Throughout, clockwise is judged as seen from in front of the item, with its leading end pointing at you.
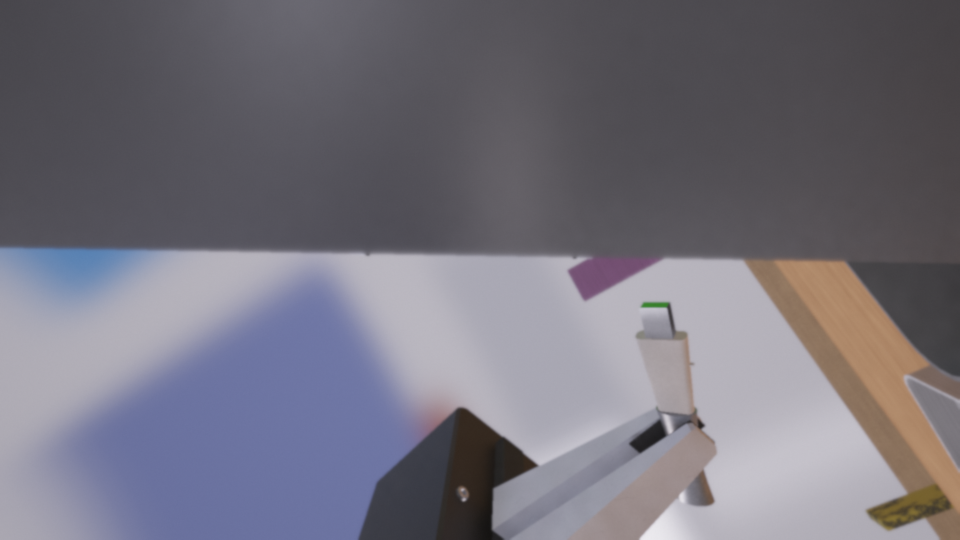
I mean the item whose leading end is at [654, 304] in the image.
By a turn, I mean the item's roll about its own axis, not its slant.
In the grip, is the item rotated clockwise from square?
yes
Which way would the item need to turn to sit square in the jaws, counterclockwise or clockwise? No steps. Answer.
counterclockwise
